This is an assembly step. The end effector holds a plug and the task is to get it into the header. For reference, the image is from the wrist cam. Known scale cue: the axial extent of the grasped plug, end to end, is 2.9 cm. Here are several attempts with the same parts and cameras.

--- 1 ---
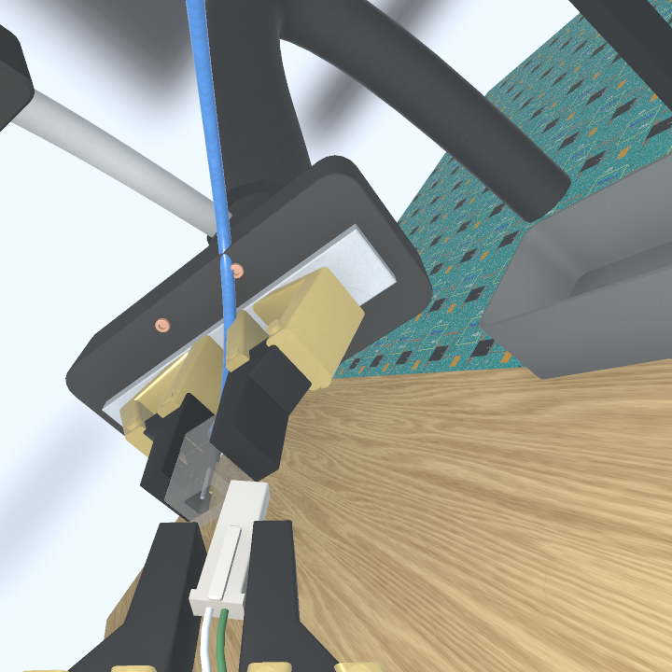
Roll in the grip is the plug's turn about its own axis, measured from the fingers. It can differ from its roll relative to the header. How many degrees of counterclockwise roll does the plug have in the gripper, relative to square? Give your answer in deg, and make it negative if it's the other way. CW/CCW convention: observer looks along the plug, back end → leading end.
0
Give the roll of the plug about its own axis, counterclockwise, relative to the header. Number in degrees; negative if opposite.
-36
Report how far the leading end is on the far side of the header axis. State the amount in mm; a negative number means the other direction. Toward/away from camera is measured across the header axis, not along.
-8.0
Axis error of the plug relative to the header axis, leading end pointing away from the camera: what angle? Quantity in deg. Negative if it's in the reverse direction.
-6

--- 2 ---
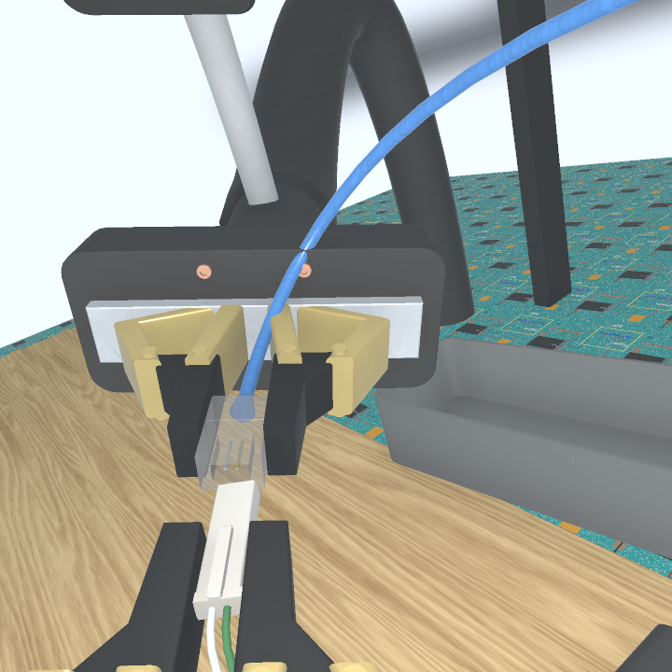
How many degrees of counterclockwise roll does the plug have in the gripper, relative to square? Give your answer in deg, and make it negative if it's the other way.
10
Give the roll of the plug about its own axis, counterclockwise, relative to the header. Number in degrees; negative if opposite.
10
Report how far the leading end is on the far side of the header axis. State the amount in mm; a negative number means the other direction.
-2.5
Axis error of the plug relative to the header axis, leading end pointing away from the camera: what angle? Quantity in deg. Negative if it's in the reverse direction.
-3

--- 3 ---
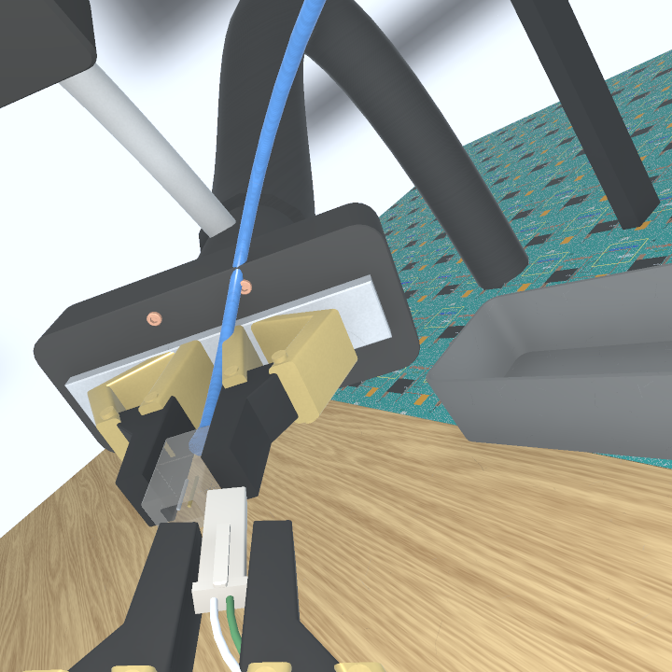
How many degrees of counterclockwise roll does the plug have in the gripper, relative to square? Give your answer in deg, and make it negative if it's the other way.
0
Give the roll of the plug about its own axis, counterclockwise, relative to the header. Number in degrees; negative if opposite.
-20
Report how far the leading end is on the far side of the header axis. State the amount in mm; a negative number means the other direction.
-9.3
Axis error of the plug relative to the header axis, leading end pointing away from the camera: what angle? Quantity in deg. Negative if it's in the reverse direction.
8

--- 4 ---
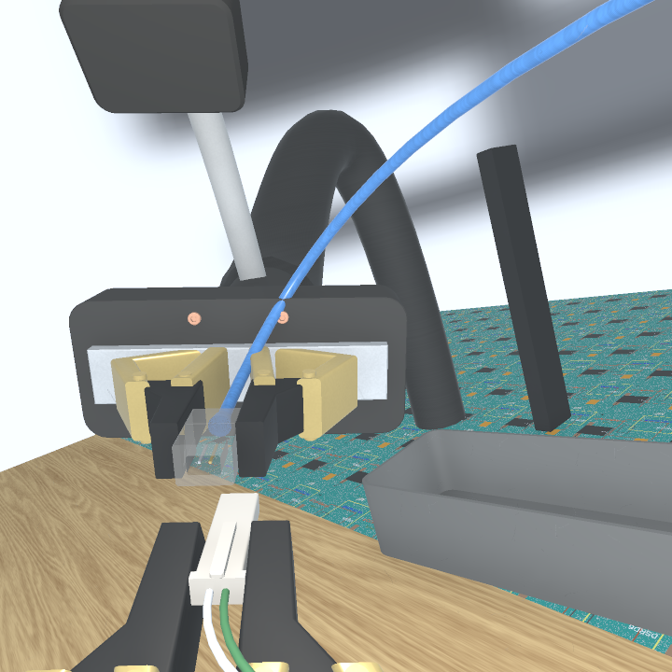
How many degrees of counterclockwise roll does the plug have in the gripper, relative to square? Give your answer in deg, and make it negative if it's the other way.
0
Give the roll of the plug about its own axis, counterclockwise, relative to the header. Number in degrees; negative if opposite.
0
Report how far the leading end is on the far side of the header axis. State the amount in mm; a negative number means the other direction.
-5.4
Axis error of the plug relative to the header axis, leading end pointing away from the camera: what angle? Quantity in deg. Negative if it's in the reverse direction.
0

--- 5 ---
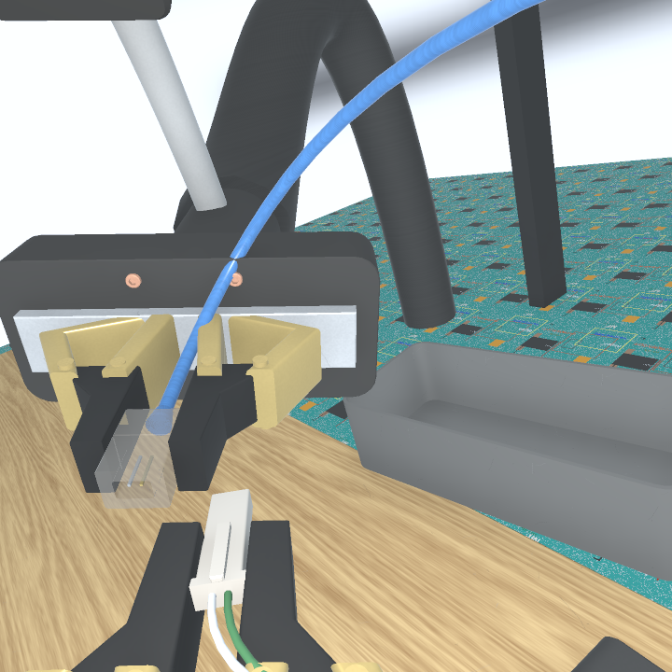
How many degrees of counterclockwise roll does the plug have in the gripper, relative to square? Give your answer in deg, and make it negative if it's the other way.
6
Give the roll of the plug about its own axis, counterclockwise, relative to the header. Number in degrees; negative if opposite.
6
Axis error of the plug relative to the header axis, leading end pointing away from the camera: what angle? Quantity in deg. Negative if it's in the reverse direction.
12

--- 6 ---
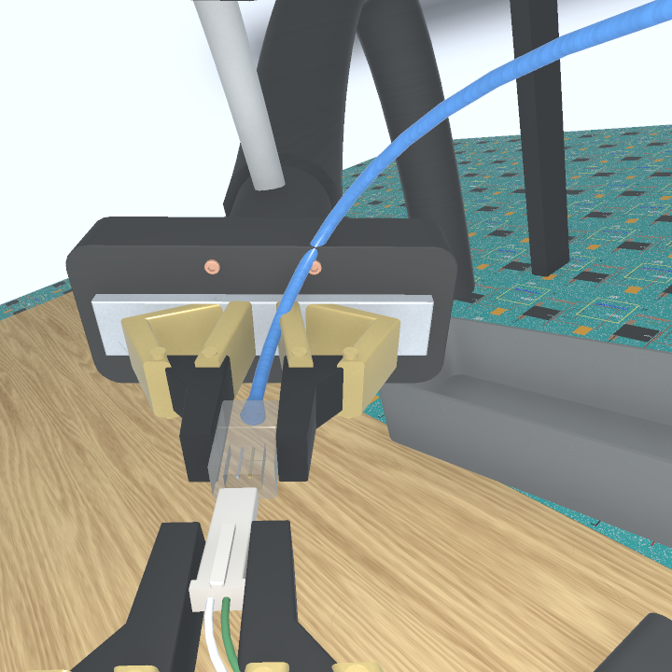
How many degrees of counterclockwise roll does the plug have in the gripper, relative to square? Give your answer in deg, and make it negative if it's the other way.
0
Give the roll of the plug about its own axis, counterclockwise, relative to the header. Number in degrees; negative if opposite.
1
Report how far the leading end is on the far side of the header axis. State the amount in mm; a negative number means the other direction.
-2.2
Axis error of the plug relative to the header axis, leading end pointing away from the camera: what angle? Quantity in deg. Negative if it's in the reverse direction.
11

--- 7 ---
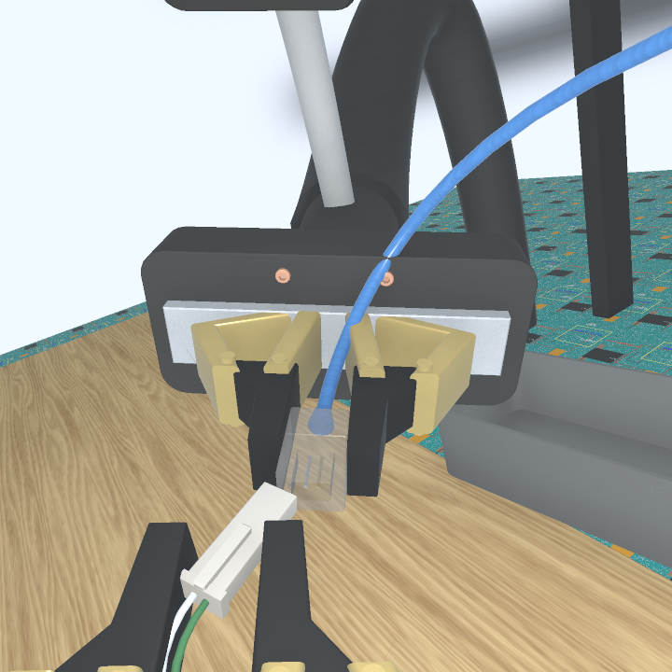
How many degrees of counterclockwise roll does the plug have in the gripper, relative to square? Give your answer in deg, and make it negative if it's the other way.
-2
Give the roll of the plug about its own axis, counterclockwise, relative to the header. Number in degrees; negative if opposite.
-2
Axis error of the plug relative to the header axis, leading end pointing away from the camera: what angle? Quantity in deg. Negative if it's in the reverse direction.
-4

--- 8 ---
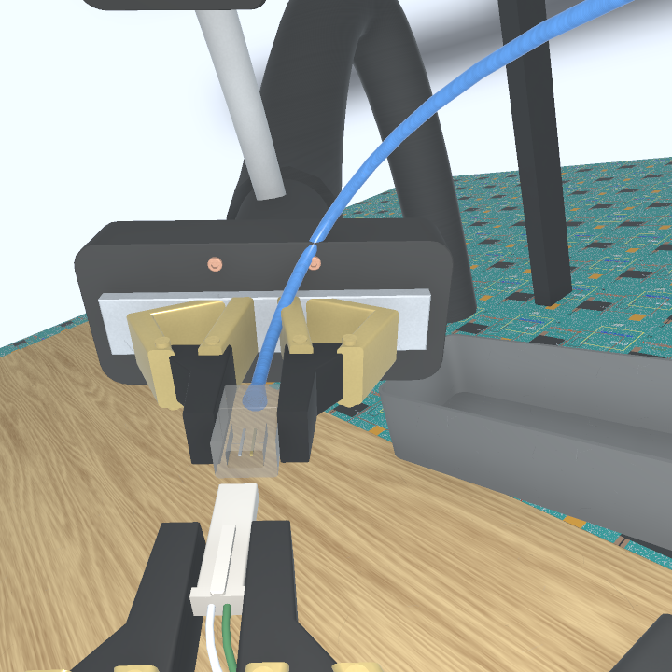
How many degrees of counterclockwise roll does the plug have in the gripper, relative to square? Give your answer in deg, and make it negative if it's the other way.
0
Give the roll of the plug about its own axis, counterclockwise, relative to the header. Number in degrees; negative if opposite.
0
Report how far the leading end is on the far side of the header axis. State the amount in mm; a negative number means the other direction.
0.0
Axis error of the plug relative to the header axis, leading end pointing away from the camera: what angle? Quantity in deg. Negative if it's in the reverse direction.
0
